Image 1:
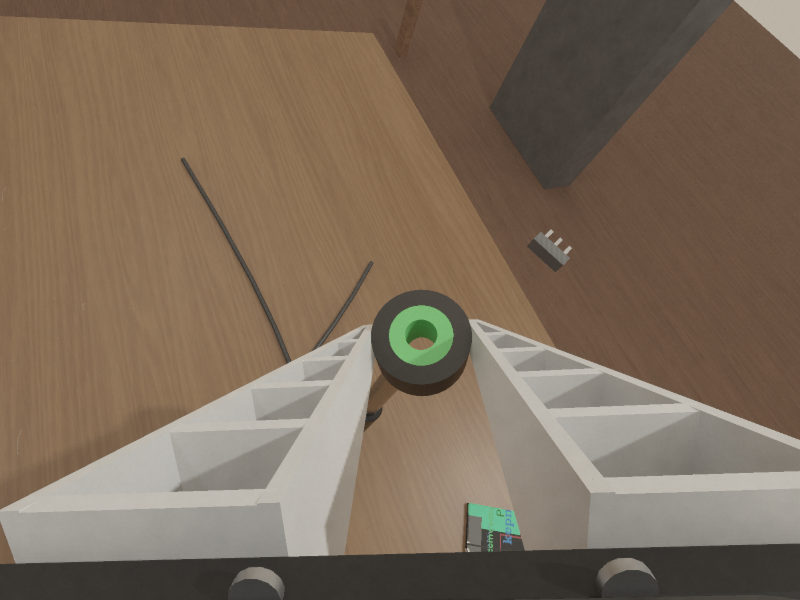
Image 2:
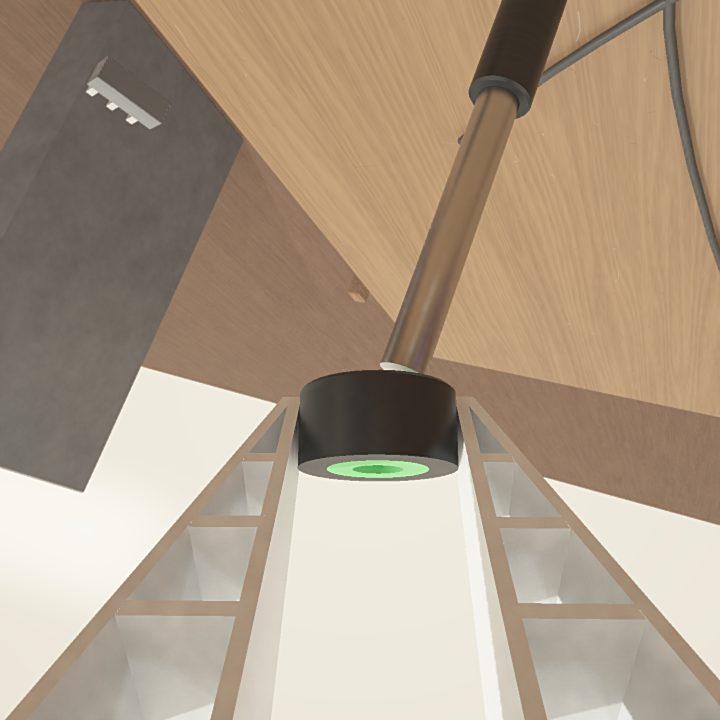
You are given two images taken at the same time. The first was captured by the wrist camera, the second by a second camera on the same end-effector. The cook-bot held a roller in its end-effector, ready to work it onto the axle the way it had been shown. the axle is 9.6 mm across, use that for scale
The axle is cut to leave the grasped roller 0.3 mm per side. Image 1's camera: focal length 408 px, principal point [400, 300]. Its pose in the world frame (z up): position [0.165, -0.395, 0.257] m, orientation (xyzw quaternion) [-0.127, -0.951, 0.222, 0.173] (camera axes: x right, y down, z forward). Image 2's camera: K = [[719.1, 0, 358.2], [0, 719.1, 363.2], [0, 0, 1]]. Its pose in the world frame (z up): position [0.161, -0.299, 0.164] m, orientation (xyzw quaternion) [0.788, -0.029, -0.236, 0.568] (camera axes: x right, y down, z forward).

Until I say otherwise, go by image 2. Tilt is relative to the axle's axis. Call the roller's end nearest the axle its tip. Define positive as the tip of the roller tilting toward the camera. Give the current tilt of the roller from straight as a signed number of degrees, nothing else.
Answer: -4
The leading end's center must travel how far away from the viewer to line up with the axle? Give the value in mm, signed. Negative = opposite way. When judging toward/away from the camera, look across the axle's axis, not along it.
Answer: -1.6
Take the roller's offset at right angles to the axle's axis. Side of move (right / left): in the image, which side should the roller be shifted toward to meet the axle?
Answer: Right
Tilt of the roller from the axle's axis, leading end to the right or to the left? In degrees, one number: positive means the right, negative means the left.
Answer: -19
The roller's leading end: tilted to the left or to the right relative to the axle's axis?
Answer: Left
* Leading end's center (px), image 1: [421, 351]
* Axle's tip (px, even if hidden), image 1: [408, 359]
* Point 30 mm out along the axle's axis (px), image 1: [437, 324]
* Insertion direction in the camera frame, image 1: [-0.27, 0.47, 0.84]
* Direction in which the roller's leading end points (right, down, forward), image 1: [0.06, 0.44, 0.90]
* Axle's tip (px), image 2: [402, 372]
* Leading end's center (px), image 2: [377, 391]
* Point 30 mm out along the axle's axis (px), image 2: [351, 513]
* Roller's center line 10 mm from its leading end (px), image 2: [377, 439]
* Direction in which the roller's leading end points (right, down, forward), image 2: [0.01, -0.95, 0.31]
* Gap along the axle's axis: 5.2 mm
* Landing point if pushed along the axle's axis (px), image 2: [386, 368]
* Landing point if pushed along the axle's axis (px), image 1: [417, 356]
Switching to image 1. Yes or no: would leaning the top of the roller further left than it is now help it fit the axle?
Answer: no
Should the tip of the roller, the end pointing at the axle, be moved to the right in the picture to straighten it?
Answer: No
